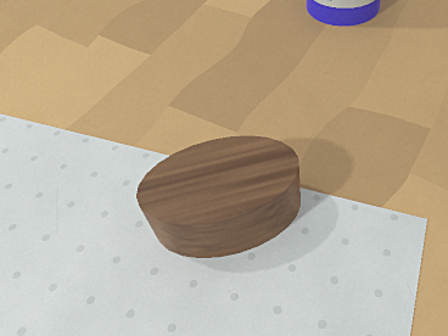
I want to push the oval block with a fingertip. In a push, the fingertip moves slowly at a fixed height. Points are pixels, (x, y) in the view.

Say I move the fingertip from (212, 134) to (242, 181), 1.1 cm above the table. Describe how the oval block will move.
It slides, and turns clockwise by about 25° (seen from above).

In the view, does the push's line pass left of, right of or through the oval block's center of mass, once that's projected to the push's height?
Right of it

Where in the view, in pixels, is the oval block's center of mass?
(225, 195)

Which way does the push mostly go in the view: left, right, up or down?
down
